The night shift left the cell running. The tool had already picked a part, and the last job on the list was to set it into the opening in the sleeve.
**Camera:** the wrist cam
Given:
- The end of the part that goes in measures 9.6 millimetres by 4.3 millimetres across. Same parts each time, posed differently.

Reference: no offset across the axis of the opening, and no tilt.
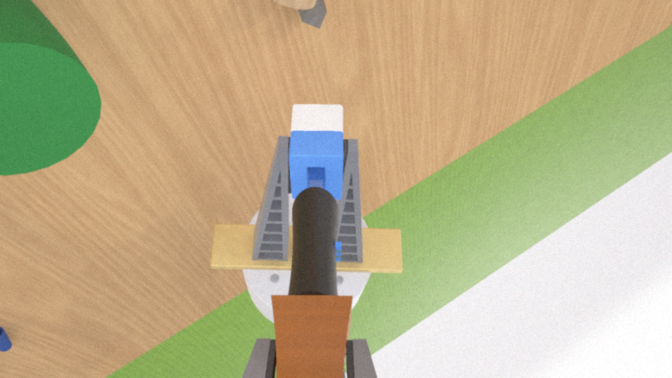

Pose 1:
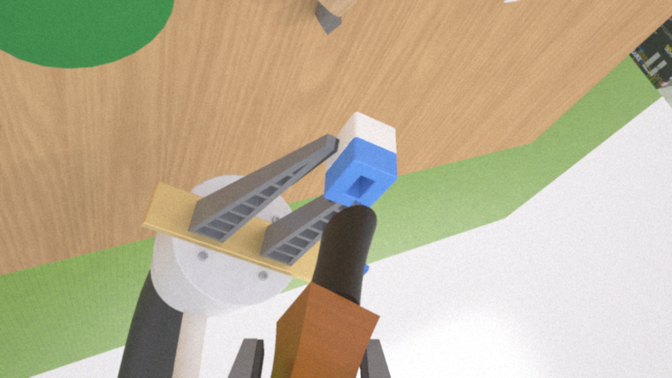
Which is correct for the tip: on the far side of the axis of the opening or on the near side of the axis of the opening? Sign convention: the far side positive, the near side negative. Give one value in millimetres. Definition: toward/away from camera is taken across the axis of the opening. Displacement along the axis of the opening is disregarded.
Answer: 2
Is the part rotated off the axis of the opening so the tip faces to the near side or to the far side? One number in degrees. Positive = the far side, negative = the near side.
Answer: 9
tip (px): (353, 210)

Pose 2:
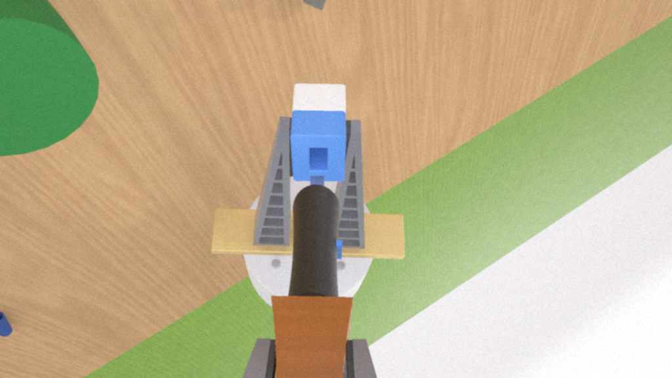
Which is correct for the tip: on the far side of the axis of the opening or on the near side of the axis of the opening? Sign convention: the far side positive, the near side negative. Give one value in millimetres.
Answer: 4
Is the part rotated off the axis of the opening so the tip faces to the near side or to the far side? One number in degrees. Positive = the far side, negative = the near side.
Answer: -1
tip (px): (317, 184)

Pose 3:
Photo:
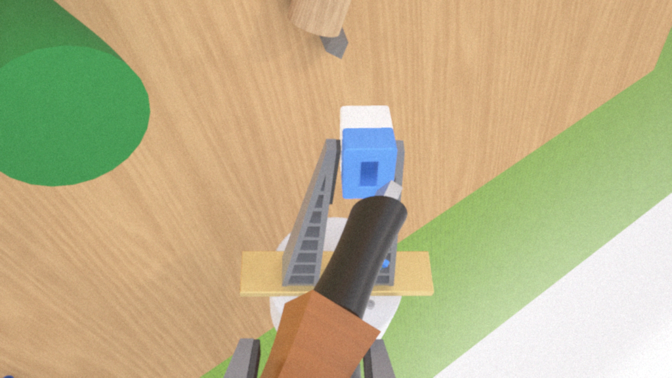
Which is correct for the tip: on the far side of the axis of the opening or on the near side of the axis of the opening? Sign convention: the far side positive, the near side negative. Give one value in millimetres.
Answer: -5
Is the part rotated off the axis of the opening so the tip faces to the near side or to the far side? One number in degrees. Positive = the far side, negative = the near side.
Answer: -10
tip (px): (389, 188)

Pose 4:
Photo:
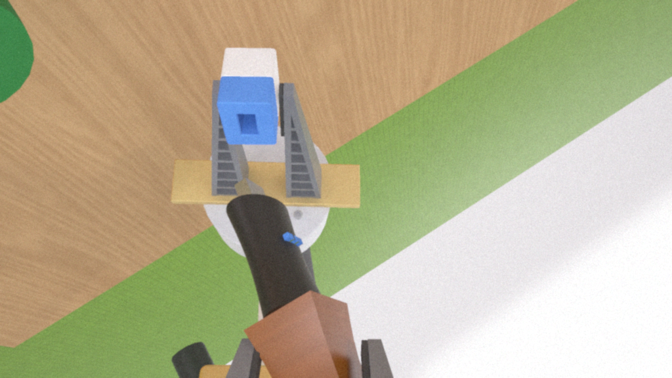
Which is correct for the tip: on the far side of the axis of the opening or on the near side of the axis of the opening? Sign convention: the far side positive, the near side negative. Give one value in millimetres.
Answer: 0
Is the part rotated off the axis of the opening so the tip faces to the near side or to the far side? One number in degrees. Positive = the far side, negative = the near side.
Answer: 5
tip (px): (248, 186)

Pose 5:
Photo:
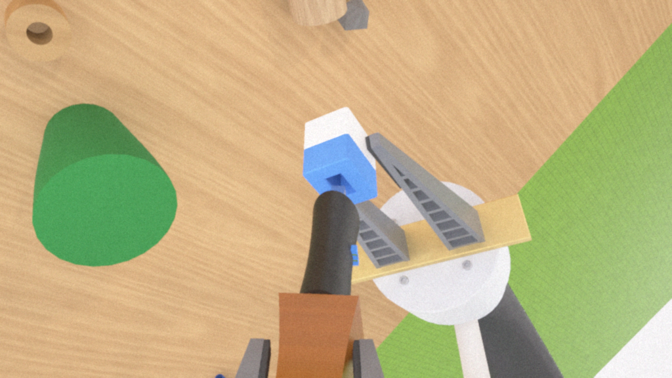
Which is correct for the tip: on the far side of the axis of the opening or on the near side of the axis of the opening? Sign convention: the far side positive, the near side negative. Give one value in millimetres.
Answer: 0
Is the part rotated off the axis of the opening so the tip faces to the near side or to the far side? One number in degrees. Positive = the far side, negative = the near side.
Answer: 3
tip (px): (339, 195)

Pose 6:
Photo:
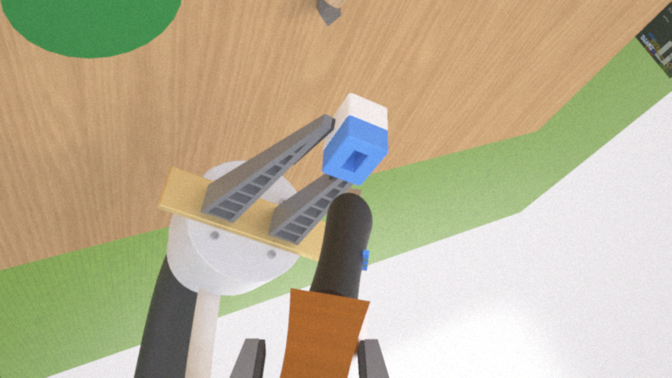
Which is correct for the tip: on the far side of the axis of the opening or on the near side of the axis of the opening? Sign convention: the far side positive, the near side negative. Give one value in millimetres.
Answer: -10
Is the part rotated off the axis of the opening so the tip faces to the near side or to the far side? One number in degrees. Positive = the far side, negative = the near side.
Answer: 3
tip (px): (354, 198)

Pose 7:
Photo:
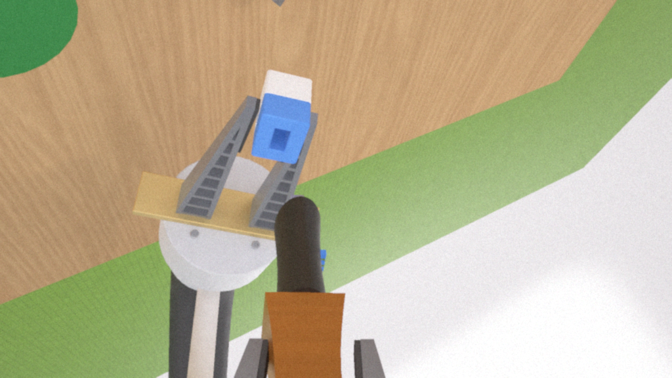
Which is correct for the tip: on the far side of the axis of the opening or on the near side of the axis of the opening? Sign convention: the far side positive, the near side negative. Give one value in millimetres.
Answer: 2
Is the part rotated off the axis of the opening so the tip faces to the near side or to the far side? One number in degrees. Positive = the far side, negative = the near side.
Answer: 9
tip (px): (296, 204)
